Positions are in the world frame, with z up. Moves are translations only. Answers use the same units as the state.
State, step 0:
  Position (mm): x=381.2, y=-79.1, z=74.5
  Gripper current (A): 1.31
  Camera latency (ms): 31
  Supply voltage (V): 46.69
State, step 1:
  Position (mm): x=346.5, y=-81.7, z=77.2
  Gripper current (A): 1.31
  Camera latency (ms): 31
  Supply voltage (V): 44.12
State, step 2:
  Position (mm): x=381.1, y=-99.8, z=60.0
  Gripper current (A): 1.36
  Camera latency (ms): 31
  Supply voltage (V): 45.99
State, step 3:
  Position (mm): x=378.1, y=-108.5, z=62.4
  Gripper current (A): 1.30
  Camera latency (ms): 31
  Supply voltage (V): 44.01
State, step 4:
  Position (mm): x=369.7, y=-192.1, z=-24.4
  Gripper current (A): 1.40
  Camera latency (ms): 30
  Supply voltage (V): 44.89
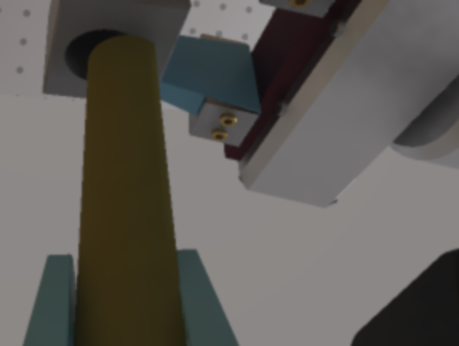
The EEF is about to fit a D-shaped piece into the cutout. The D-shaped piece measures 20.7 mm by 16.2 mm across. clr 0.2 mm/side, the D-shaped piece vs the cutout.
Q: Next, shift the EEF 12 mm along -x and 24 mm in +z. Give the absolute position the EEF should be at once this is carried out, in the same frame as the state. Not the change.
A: x=357.7, y=-192.1, z=-0.4
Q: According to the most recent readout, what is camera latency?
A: 30 ms
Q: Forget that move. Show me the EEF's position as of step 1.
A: x=346.5, y=-81.7, z=77.2
